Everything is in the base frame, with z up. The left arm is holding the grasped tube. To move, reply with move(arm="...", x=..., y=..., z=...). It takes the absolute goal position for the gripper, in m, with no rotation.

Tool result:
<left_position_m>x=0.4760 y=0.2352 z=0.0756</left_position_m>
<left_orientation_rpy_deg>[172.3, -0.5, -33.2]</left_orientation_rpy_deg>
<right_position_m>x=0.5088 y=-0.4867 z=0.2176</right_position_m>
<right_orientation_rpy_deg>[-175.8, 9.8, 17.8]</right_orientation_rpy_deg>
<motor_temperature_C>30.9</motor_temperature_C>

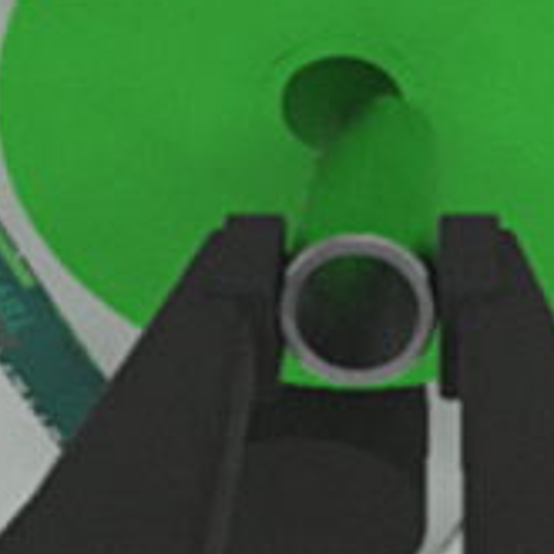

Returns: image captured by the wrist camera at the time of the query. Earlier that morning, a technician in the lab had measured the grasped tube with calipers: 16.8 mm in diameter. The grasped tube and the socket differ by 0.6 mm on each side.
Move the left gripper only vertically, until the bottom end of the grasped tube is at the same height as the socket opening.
move(arm="left", x=0.4760, y=0.2352, z=0.0656)
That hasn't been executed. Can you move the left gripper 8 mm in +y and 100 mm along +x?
move(arm="left", x=0.5760, y=0.2432, z=0.0756)
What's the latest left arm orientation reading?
[172.3, -0.5, -33.2]
